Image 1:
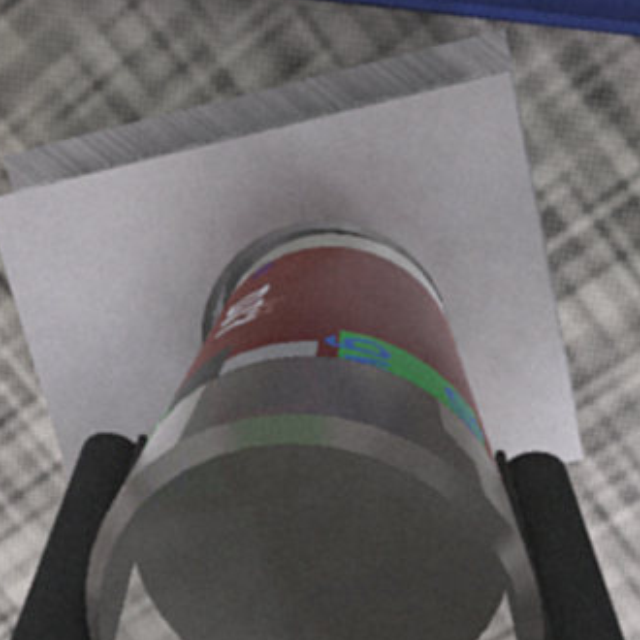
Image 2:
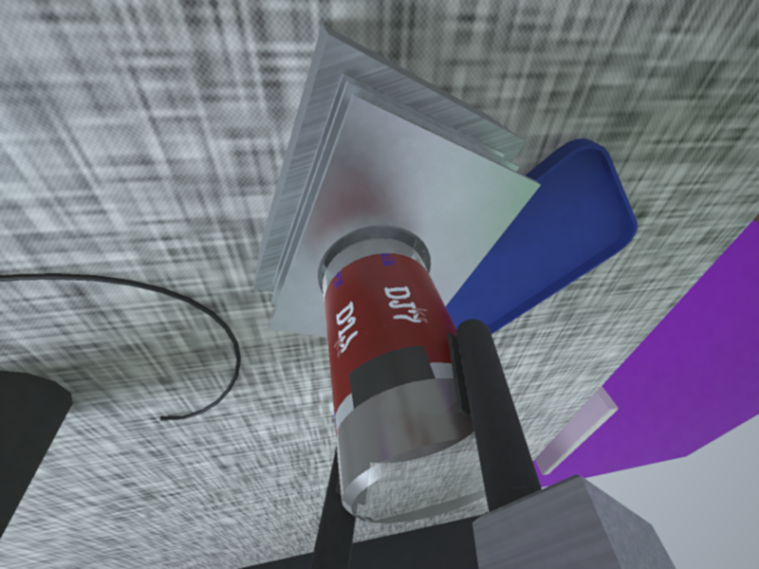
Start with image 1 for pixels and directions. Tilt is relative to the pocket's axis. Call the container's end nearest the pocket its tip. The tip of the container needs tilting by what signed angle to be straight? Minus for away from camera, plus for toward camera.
-2°

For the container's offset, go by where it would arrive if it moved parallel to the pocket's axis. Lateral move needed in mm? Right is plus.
-2 mm

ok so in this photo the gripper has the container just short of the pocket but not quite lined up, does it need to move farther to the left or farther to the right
farther to the left

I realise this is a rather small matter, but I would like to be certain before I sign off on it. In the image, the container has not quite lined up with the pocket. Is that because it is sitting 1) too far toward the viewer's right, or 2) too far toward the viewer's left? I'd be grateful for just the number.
1

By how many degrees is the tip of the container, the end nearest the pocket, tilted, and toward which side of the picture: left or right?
3° to the right

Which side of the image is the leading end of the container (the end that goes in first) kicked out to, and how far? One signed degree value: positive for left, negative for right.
-3°

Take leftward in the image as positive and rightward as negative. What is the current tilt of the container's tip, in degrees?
-3°
